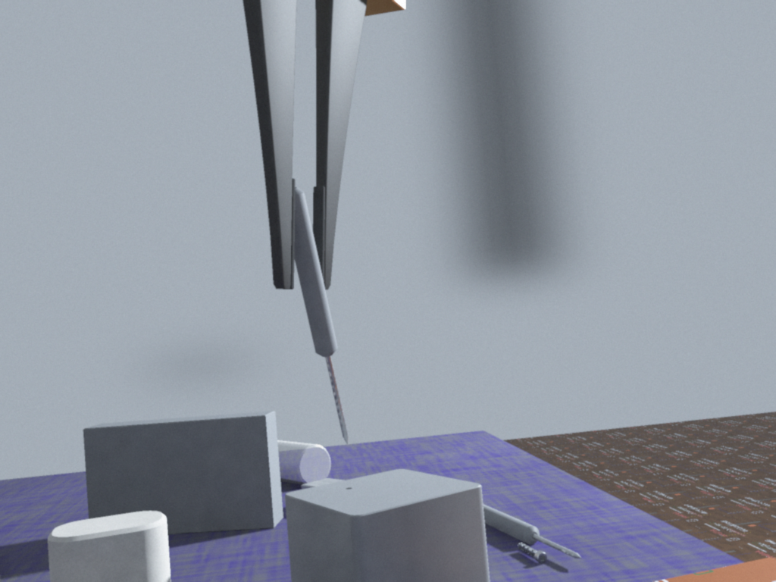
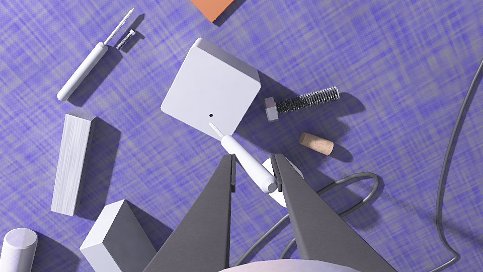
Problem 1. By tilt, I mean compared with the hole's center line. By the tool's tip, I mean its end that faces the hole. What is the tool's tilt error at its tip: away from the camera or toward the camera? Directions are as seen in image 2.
The tip is off by 8° away from the camera.
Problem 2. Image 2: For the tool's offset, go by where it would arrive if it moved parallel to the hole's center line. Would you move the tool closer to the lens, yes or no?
No
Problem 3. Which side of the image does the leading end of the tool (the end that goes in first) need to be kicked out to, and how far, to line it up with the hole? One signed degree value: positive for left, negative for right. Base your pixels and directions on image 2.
-19°
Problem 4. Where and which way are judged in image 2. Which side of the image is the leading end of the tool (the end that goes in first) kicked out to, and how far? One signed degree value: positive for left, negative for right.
19°
